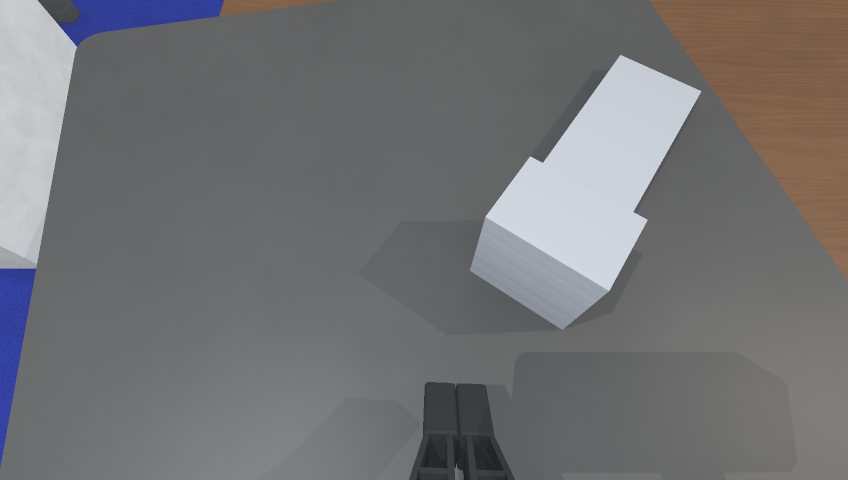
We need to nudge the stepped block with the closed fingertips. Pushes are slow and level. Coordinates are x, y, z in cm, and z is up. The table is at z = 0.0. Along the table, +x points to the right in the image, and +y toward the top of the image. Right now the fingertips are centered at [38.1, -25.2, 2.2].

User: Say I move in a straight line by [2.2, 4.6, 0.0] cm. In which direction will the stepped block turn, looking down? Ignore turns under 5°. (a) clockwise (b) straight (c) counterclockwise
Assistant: b
